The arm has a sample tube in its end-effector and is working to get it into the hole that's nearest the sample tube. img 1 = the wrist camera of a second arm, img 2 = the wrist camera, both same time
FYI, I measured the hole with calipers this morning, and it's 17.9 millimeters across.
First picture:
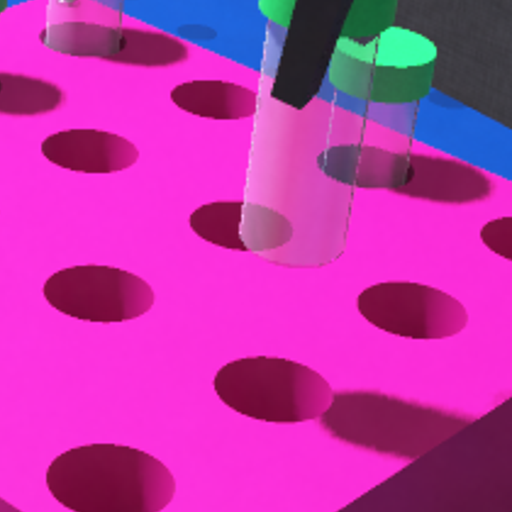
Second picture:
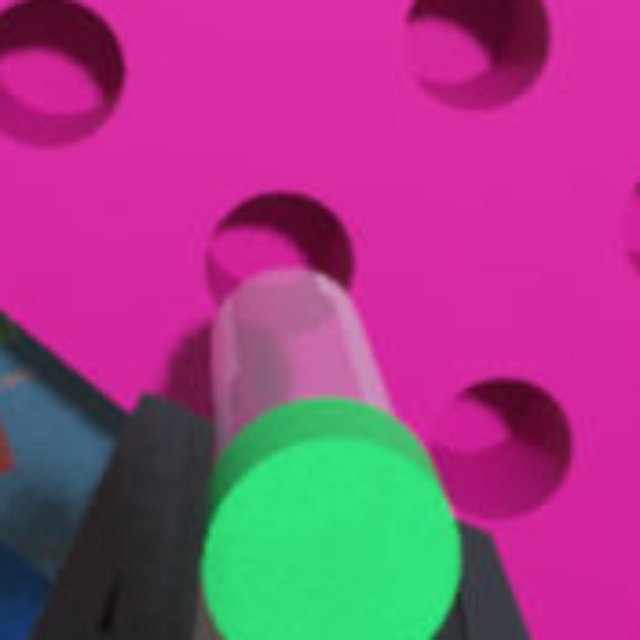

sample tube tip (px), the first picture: (291, 244)
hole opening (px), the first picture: (273, 388)
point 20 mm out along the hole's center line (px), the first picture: (290, 273)
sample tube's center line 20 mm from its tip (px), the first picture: (310, 118)
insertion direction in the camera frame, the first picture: [-0.07, 0.87, 0.49]
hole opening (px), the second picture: (280, 265)
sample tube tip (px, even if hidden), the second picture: (286, 338)
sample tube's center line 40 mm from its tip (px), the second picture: (327, 541)
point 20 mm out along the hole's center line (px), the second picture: (292, 325)
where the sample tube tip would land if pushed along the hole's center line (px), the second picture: (271, 260)
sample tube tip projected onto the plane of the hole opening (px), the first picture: (269, 392)
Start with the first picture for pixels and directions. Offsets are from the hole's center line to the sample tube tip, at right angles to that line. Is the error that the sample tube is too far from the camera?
No
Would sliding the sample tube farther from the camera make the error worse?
No
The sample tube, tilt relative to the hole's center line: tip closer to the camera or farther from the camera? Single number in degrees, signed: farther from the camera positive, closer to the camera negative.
-0.3
